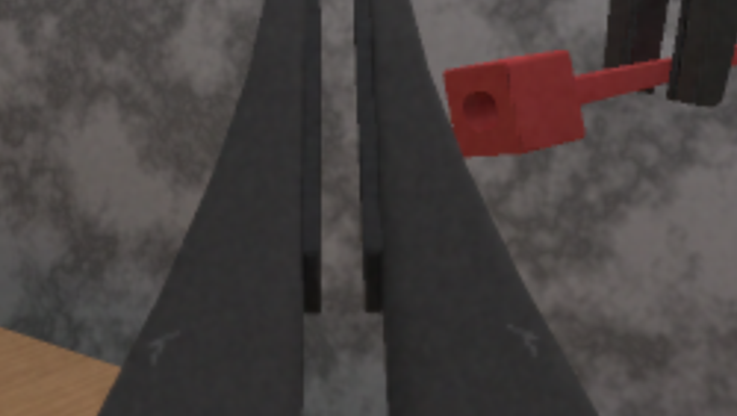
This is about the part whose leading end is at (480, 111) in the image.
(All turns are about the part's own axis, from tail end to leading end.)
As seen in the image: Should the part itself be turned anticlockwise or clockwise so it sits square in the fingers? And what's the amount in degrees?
clockwise, 15°

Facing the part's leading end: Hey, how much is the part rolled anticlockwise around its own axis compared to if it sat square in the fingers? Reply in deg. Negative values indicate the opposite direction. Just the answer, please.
15

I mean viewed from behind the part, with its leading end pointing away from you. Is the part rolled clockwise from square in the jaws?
yes

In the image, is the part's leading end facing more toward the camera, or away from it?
toward
